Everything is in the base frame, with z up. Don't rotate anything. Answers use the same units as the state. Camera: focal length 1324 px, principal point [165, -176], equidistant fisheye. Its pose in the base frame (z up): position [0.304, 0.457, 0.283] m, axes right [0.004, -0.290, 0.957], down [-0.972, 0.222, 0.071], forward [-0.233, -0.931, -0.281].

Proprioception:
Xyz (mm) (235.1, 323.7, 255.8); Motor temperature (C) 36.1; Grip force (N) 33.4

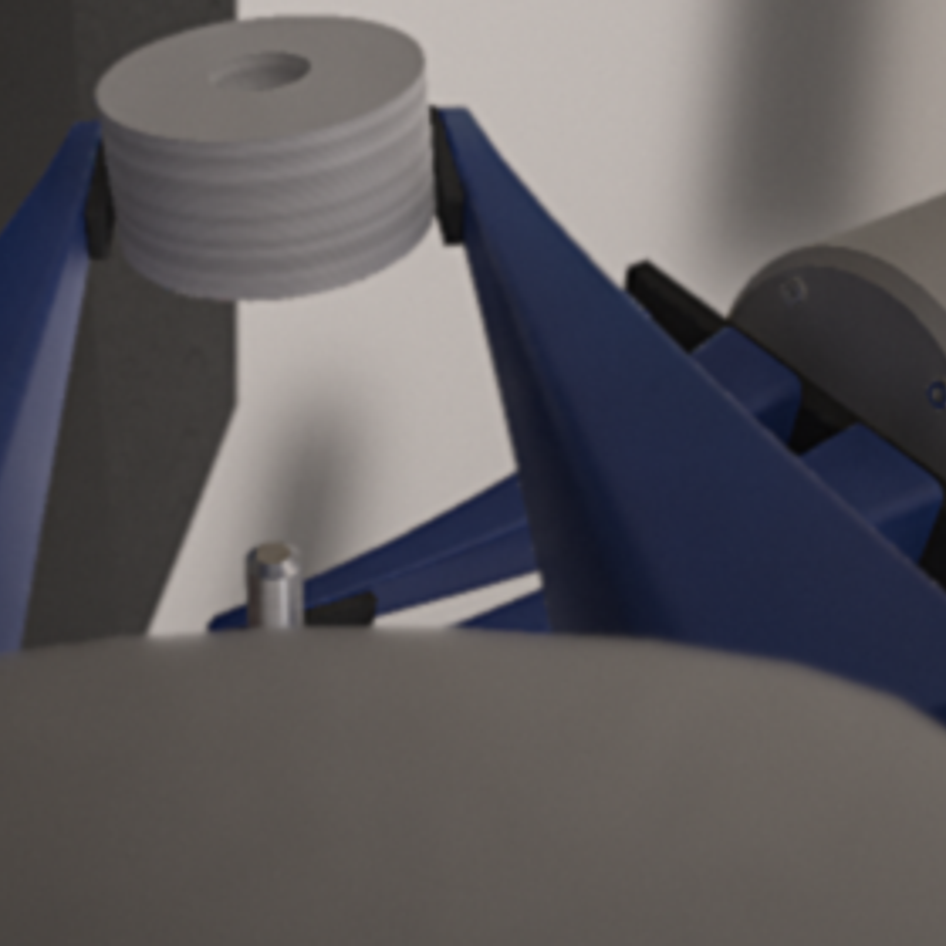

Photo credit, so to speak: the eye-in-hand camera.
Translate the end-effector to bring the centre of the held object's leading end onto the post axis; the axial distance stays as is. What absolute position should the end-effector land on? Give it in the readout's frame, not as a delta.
(235.1, 327.8, 255.2)

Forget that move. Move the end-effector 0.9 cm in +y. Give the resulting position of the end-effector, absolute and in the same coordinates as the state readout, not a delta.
(235.1, 332.7, 255.8)
